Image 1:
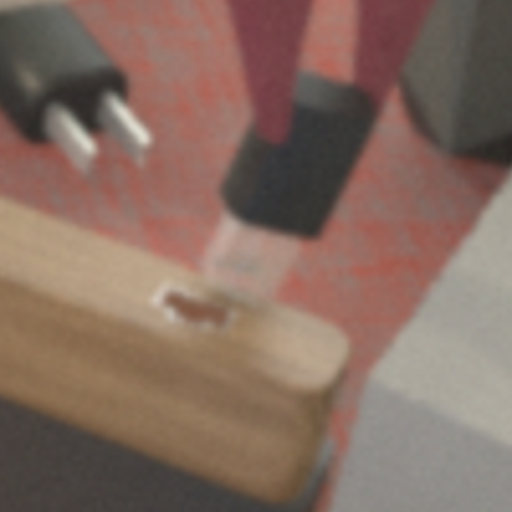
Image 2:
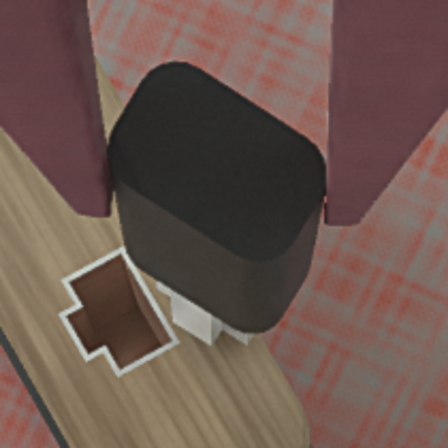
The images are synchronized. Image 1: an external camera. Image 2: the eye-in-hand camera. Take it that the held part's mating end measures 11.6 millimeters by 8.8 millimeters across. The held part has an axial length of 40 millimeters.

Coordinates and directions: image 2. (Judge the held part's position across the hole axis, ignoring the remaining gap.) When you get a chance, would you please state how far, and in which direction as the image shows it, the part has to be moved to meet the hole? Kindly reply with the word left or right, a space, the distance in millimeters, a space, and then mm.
left 11.1 mm
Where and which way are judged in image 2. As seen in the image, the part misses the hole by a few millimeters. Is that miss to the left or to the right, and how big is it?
To the right, 11.1 mm
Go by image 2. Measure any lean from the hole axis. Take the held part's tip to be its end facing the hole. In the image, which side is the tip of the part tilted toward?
Left
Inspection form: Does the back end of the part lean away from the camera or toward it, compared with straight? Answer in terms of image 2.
The back end leans 8° toward the camera.
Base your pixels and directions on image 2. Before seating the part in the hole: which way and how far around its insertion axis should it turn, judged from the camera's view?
clockwise 29°
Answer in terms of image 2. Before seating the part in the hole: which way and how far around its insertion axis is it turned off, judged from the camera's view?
counterclockwise 29°
